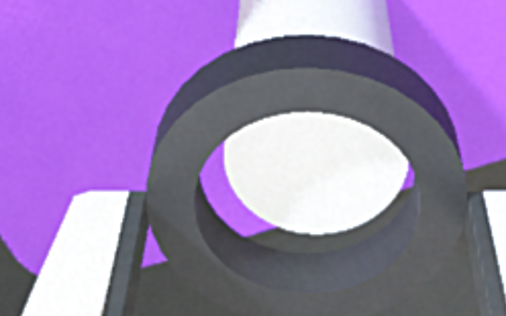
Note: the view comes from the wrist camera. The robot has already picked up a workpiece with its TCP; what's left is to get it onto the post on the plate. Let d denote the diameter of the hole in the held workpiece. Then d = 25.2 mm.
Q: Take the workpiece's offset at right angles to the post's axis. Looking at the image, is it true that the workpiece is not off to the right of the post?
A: Yes
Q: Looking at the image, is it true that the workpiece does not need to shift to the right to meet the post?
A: No
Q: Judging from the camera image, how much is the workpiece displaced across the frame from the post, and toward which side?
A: 1.1 mm toward the left
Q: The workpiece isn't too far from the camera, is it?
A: Yes, it is.
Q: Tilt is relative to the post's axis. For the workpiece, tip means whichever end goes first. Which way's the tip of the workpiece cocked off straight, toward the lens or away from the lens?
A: Toward
